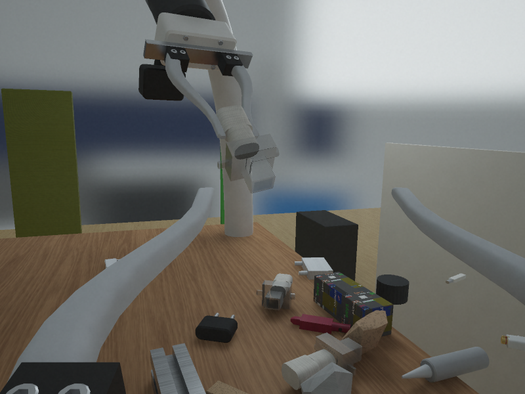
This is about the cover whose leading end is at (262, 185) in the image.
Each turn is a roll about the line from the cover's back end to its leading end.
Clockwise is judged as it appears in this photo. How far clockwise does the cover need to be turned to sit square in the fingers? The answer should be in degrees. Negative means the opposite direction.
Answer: 15
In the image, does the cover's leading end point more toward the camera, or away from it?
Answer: toward
